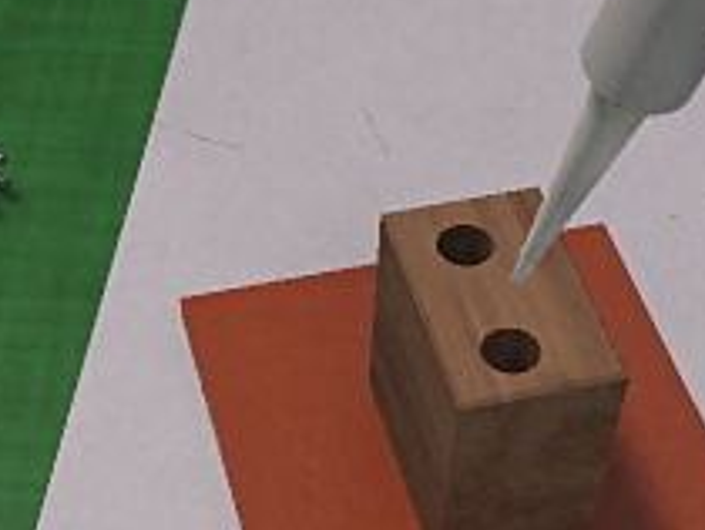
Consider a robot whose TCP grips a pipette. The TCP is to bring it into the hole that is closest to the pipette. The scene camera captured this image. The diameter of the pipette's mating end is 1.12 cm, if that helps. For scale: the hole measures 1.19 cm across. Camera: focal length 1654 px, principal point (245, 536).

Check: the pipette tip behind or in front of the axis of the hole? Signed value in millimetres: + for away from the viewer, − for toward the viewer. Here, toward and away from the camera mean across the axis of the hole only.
-4
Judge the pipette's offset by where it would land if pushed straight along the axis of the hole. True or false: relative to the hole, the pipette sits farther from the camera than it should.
False
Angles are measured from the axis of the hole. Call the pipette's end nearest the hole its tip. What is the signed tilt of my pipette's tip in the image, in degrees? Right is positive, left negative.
-13°
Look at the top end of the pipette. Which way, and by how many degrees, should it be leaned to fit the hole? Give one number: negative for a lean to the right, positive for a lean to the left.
+13°
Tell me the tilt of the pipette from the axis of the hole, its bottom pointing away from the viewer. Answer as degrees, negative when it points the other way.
5
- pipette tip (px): (516, 279)
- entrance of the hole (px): (510, 350)
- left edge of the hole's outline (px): (480, 346)
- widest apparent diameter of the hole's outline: 62 px
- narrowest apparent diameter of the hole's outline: 46 px
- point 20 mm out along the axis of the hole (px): (523, 278)
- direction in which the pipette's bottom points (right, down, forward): [-0.19, 0.45, 0.87]
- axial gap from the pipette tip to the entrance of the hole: 24 mm
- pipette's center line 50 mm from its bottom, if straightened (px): (554, 55)
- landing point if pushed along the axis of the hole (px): (502, 365)
